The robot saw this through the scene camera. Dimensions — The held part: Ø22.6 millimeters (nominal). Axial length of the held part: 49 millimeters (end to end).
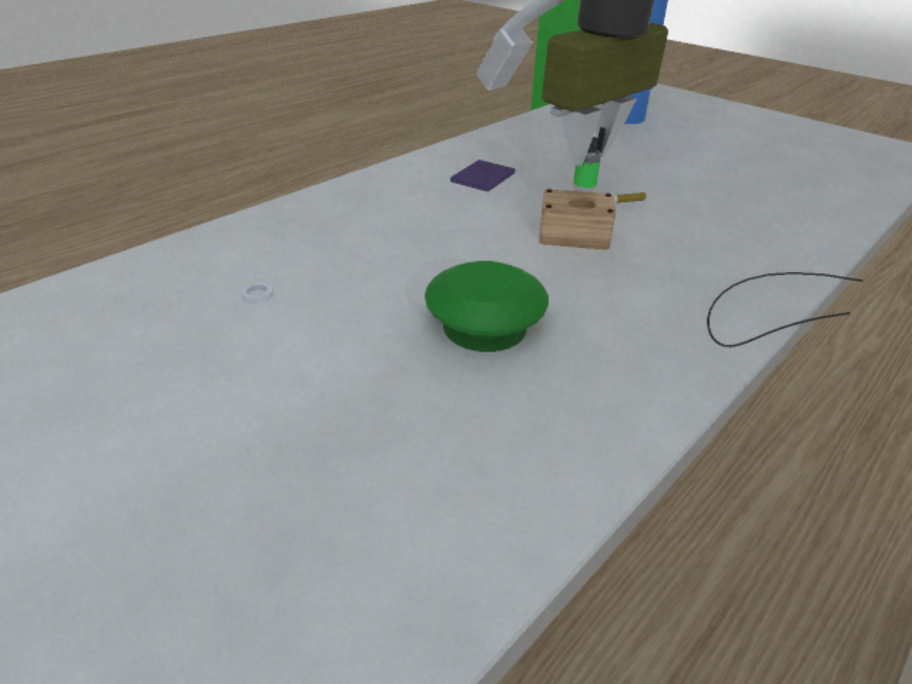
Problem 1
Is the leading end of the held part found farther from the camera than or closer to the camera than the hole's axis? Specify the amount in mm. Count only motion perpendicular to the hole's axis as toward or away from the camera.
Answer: Hard to tell from this view: probably between 8.0 mm closer and 7.0 mm farther. I'd look again from closer, or from another side.

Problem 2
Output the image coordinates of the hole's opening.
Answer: (582, 202)

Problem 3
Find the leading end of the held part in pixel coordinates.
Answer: (584, 188)

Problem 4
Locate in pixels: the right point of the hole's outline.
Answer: (595, 203)

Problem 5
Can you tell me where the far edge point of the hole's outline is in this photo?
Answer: (582, 197)

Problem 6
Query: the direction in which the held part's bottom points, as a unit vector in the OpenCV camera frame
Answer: [-0.02, 0.80, 0.60]

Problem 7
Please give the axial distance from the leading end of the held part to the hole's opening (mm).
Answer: 14.4 mm

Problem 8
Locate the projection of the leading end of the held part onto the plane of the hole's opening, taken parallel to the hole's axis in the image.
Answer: (582, 202)

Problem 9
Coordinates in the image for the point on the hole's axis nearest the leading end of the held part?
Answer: (584, 188)
